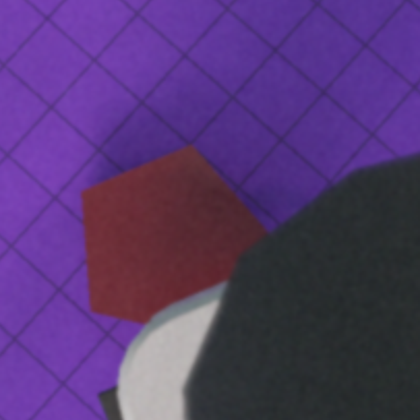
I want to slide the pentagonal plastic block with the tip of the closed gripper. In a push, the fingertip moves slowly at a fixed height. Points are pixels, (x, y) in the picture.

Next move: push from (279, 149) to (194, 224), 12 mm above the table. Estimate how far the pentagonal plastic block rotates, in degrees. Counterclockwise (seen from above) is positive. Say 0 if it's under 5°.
0
